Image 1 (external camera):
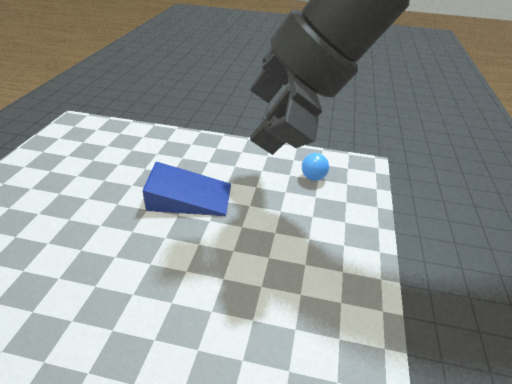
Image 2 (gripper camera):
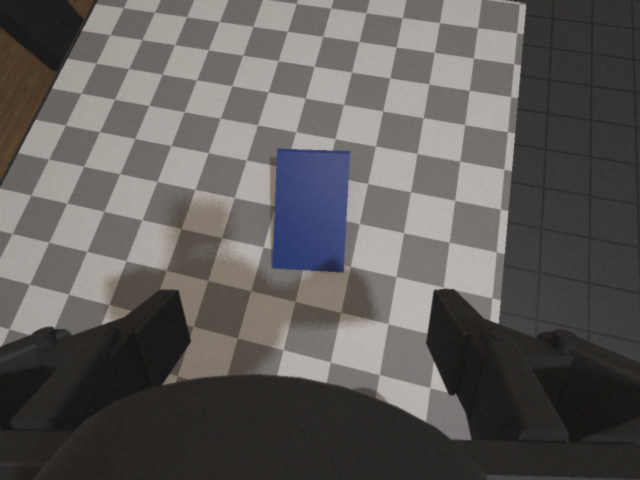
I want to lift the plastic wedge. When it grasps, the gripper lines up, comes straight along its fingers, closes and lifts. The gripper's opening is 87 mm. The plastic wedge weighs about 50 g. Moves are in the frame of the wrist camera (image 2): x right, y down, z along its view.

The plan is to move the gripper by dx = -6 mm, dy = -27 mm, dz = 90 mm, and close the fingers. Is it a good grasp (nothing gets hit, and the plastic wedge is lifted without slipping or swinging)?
Yes
